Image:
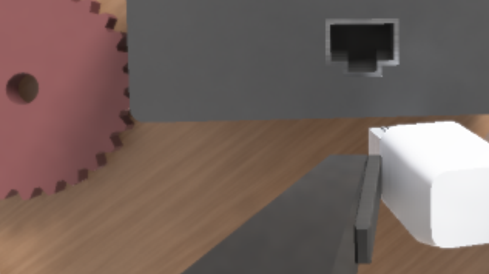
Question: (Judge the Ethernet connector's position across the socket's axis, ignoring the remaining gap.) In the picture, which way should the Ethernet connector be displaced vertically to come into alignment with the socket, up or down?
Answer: Up

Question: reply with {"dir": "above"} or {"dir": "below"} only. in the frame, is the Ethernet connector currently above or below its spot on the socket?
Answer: {"dir": "below"}

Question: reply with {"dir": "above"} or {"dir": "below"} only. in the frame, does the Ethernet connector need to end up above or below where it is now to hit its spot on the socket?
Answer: {"dir": "above"}

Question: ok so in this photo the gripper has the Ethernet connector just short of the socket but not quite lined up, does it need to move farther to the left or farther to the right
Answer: farther to the left

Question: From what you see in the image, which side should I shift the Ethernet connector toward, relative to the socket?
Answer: The left

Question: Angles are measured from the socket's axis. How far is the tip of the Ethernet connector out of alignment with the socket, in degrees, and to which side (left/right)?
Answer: 13 degrees, left

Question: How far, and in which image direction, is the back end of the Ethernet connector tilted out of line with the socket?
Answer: 13° to the right
